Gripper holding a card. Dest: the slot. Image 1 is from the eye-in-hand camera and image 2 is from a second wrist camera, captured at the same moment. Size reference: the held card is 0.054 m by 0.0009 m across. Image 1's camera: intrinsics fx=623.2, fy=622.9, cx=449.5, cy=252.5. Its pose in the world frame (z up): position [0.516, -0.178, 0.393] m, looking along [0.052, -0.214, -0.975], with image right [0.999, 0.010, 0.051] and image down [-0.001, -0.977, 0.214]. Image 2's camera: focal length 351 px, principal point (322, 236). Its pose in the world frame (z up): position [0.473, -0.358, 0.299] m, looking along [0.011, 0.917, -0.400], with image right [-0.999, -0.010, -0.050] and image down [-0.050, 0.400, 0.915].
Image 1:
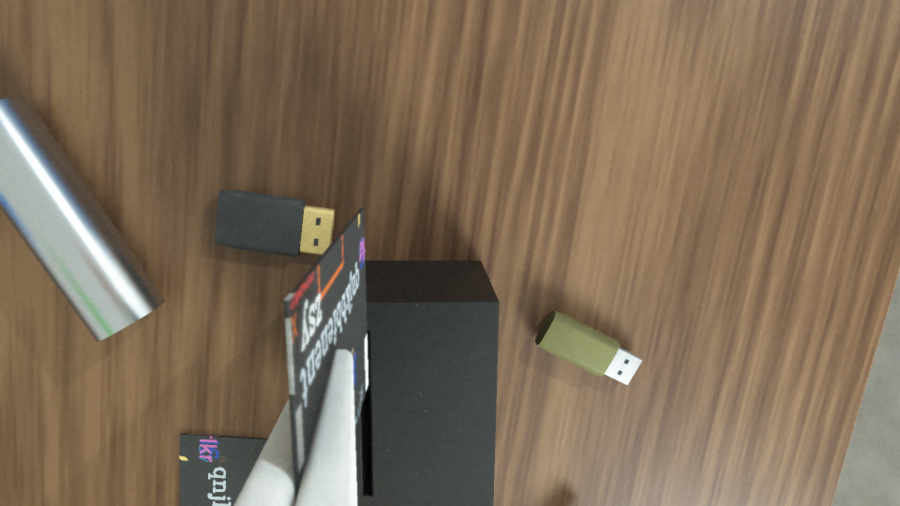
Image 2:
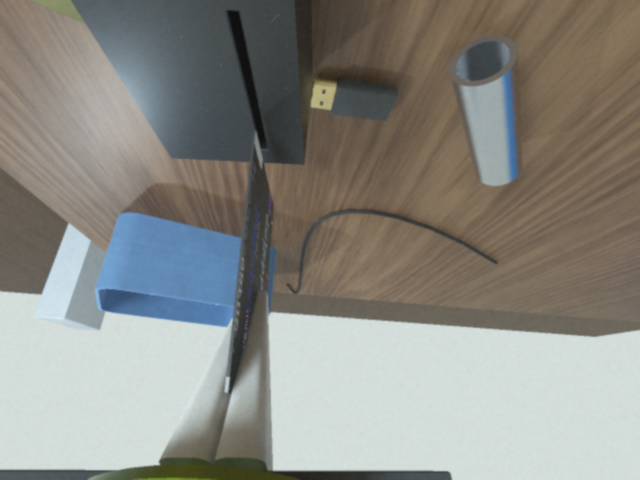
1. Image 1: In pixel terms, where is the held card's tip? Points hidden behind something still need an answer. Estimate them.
(364, 298)
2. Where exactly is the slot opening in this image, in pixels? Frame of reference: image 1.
(365, 416)
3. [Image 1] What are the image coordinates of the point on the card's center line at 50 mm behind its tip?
(334, 369)
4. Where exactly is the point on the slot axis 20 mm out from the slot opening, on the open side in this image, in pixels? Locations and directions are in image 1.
(360, 449)
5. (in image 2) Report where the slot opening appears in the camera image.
(251, 96)
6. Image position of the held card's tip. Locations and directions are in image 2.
(265, 173)
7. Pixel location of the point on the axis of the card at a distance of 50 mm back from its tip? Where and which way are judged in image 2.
(255, 287)
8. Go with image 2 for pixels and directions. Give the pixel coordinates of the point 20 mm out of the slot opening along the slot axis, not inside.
(243, 145)
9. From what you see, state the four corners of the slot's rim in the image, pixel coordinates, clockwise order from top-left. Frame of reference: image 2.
(226, 11), (238, 12), (267, 149), (260, 149)
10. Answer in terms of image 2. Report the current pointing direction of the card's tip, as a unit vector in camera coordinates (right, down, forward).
[0.00, -0.91, 0.42]
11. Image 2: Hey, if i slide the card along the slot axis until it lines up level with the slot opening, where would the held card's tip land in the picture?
(266, 166)
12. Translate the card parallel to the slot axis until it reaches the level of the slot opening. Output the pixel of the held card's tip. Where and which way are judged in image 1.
(365, 295)
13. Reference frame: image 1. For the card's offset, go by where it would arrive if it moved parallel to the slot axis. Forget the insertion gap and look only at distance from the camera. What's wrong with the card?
Too close to the camera.
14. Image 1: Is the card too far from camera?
No
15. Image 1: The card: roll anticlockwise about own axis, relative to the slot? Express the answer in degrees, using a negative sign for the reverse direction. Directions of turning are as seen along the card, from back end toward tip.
0.2
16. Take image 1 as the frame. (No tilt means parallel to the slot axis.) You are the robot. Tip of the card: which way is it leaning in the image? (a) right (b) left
a
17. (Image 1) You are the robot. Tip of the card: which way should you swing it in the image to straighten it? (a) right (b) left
b
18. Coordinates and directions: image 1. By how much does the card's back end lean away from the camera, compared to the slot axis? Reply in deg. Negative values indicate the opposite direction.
1.6
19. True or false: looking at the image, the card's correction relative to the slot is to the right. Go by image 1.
True
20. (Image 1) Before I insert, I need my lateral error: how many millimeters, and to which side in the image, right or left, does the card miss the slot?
7.8 mm, left
